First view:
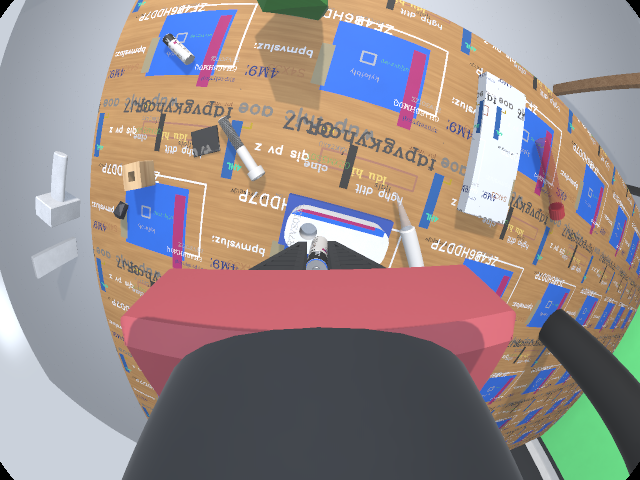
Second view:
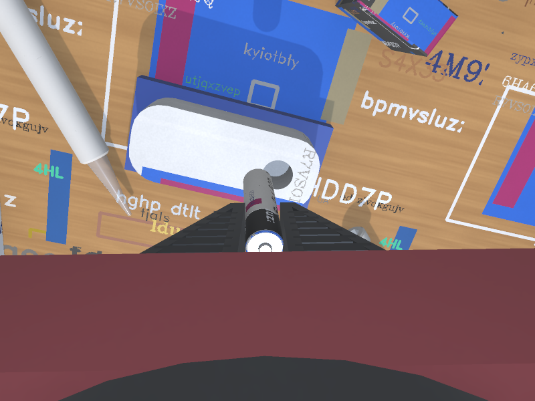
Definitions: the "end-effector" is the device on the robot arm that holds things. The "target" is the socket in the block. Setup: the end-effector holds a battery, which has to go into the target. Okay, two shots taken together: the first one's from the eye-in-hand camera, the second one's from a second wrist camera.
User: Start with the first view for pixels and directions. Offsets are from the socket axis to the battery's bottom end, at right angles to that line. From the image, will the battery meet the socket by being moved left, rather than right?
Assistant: Yes
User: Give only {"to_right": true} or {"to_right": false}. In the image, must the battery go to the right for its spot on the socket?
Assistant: {"to_right": false}
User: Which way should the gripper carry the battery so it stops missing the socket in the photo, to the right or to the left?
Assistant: It should carry it to the left.
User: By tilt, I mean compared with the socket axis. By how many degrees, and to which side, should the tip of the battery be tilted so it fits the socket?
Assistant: 2° to the left
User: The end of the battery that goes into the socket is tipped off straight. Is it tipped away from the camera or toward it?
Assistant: away
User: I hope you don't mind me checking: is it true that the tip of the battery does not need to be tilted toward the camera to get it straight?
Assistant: No
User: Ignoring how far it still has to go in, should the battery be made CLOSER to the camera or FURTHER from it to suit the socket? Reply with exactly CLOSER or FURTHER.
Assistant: CLOSER
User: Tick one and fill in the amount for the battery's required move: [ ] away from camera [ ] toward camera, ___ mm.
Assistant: Toward camera, 2.4 mm
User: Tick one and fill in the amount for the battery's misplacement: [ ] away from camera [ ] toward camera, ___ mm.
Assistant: Away from camera, 2.4 mm
